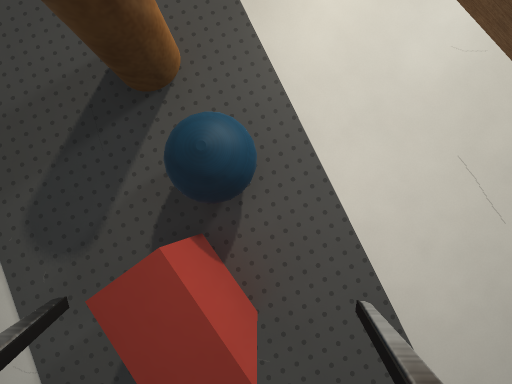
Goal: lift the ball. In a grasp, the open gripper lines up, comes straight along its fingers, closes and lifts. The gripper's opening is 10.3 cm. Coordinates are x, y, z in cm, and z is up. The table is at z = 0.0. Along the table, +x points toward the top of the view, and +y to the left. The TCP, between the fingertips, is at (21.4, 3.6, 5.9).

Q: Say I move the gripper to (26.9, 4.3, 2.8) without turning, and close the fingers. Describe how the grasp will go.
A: It's held firmly, and lifts cleanly.
